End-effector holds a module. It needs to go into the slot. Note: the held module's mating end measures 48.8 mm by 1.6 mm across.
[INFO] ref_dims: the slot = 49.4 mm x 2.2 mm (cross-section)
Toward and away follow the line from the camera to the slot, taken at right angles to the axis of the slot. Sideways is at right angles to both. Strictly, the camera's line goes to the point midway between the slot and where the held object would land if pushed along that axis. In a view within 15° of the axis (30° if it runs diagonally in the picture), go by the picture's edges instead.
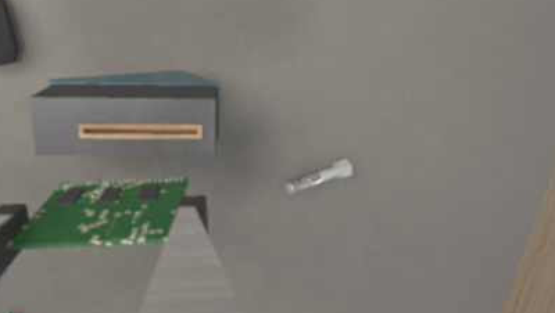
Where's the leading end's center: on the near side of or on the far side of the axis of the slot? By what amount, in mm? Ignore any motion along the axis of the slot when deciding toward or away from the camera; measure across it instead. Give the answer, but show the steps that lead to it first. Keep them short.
Leading end at (126, 181), slot at (140, 131)
Gap along the axis ≈ 31.2 mm
Pushed straight in, it lands at (139, 156)
Its miss has a component of 22.1 px to the far side
Scale that way ≈ 2.14 px/mm
Offset = 22.1 / 2.14 = 10.3 mm
So: Far side, 10.3 mm
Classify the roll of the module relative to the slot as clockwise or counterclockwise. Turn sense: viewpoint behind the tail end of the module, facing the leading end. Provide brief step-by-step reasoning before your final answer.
Across its leading end, its midline runs from (63, 184) to (187, 178)
Matched to the slot, that would run from (63, 181) to (187, 181)
So it's rolled about 3° counterclockwise
So: Counterclockwise
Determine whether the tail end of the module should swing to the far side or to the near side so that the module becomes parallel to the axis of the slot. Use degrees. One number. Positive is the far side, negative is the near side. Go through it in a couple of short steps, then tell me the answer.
If it were straight, the module would be seen about 24° from end-on
It's seen about 24° from end-on
Its tail end leans 24 - 24 = 0°
So: 0
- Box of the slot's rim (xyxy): [83, 129, 197, 134]
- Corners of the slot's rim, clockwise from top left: (83, 129), (197, 129), (197, 134), (83, 133)
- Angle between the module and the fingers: 0 degrees
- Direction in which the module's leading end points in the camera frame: [-0.06, -0.29, 0.95]
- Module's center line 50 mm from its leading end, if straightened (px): (93, 241)
